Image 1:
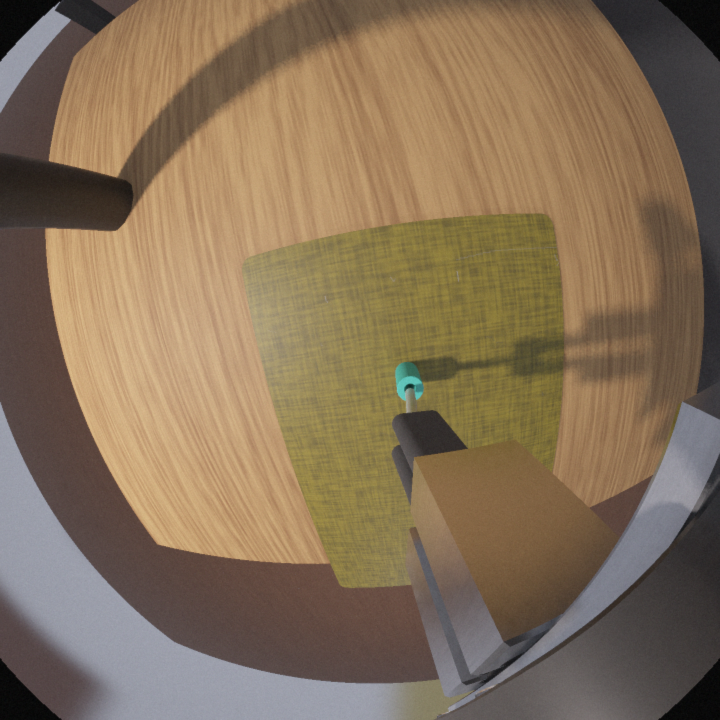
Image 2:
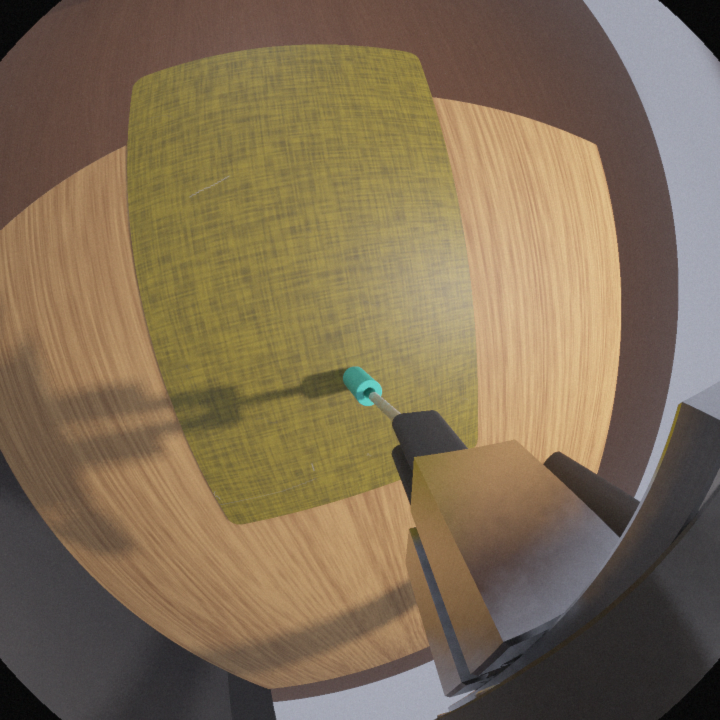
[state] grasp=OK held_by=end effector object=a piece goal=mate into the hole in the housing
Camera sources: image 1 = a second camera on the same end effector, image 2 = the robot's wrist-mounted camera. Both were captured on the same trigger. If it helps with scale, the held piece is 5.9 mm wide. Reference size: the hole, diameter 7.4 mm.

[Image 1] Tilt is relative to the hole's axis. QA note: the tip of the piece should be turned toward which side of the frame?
Left
